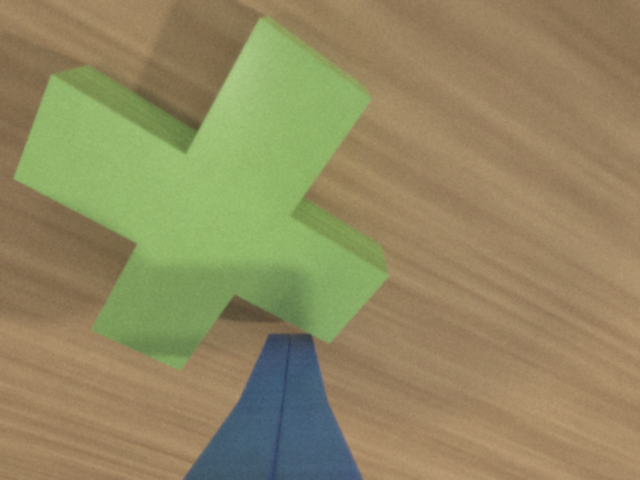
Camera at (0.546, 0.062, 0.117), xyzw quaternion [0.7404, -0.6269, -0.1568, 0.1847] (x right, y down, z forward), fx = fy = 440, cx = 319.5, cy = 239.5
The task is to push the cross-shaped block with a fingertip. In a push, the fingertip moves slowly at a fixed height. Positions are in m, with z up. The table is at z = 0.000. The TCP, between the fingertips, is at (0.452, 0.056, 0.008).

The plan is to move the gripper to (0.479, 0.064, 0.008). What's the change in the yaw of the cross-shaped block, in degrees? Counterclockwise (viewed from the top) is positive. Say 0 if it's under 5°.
17

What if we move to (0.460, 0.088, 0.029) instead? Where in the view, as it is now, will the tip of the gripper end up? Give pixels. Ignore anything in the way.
(171, 355)

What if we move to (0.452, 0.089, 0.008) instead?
(186, 325)
